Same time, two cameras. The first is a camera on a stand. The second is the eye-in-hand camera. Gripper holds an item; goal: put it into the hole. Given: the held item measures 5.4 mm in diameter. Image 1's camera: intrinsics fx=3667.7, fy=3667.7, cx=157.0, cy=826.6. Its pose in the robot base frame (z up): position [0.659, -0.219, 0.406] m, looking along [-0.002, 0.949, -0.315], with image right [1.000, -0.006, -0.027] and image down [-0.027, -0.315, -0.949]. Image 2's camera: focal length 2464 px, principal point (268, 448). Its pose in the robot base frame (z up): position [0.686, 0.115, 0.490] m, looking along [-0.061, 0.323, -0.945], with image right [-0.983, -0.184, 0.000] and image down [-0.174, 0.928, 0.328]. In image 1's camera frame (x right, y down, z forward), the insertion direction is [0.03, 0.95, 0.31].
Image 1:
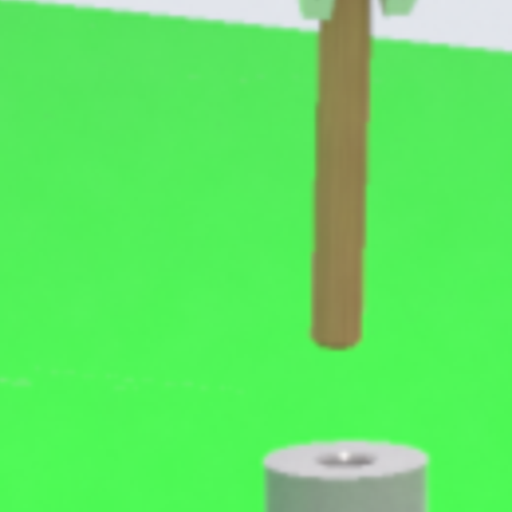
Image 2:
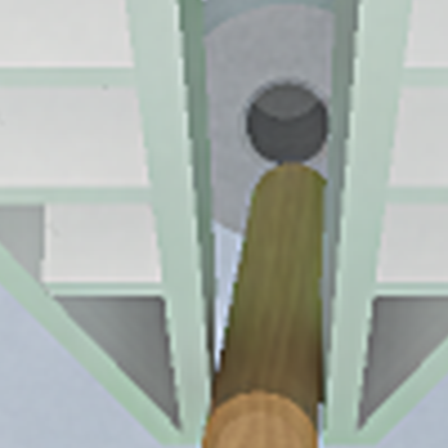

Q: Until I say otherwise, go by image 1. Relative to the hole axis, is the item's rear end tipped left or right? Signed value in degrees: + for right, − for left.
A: 2
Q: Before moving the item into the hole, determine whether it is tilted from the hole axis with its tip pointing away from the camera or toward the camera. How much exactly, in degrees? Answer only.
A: 0 deg
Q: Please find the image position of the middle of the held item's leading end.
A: (335, 346)
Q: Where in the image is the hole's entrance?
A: (345, 459)
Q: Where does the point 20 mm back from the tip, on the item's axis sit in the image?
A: (341, 148)
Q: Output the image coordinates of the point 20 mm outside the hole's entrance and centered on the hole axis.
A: (343, 264)
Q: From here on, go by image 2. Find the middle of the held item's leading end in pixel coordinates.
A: (293, 201)
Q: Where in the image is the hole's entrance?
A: (287, 126)
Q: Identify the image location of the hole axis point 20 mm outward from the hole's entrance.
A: (290, 193)
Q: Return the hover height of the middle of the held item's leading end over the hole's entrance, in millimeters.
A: 11 mm
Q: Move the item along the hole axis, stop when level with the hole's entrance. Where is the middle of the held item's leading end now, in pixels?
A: (291, 163)
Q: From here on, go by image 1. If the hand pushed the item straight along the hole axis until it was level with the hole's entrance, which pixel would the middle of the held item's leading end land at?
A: (337, 454)
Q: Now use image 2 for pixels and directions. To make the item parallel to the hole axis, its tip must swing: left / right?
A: left
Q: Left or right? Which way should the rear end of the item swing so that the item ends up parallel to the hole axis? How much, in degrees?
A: right, 2 deg
